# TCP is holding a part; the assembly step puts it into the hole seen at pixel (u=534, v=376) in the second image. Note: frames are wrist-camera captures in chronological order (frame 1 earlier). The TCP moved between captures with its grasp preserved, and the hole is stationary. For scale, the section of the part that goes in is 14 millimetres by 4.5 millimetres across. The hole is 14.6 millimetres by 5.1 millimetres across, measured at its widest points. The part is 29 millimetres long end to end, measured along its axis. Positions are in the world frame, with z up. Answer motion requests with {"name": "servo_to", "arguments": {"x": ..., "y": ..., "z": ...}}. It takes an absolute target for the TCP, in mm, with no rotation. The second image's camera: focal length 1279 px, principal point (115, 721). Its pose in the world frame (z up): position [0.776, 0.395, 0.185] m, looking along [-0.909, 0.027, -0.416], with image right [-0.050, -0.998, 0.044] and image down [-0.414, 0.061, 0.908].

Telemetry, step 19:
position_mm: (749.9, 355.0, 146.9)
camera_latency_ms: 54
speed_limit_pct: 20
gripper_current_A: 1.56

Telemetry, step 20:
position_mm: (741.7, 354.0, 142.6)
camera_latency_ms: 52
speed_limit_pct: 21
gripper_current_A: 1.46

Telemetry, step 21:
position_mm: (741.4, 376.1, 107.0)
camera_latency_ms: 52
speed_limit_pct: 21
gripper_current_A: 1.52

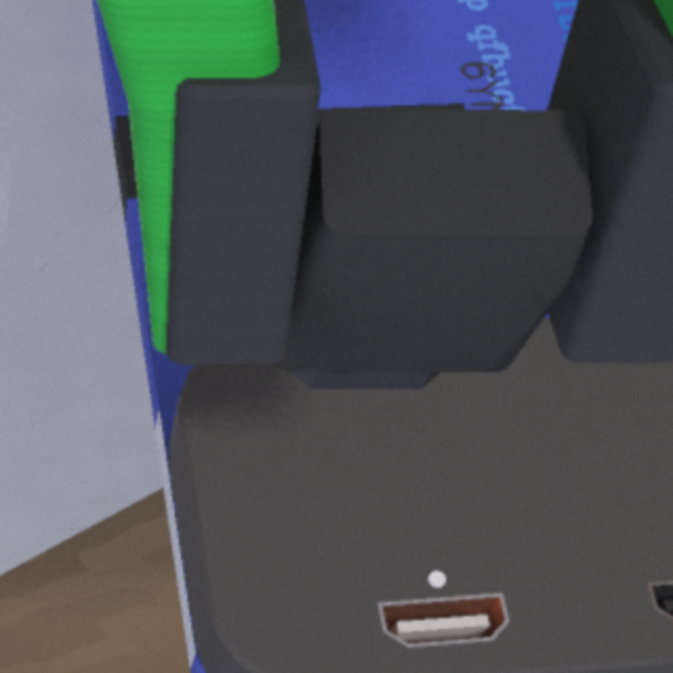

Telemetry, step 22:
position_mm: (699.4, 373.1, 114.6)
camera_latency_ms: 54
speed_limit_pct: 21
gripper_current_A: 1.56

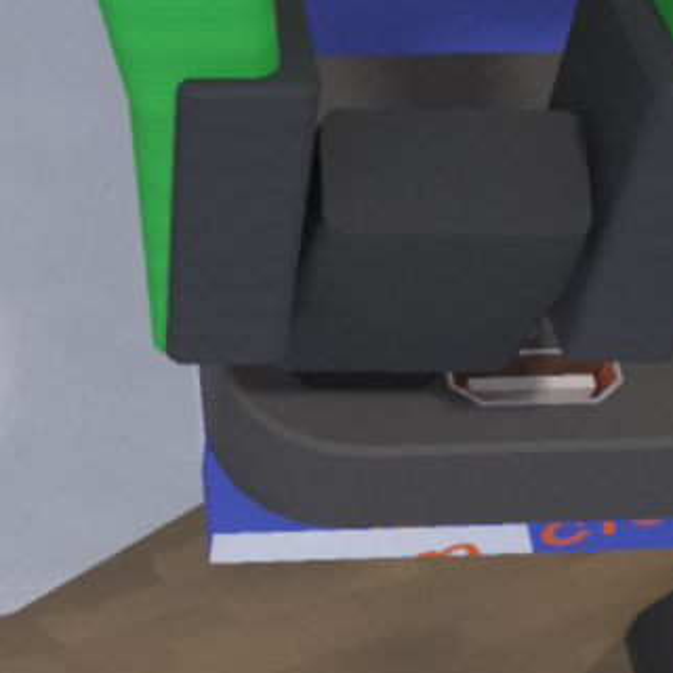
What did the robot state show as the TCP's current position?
(699.4, 373.1, 114.6)
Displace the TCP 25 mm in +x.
{"name": "servo_to", "arguments": {"x": 724.4, "y": 373.1, "z": 114.6}}
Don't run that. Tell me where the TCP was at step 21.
(741.4, 376.1, 107.0)
